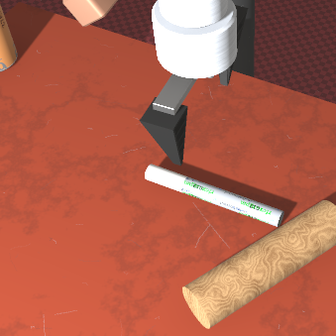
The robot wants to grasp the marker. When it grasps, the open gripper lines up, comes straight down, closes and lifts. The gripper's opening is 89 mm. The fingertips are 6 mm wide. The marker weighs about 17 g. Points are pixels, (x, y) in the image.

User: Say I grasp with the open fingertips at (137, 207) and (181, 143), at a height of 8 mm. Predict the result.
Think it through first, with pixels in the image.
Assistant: Way in: clear.
The fingers overlap it by 8 mm from their tips.
Width at the pads: 15 mm
Once gripped, the pads press on it about 5° from head-on.
Weight: about 17 g
Center of mass: (213, 194), 58 mm horizontally from the middle of where it's gripped
The pads can hold that.
Answer: It's held firmly, and lifts cleanly.
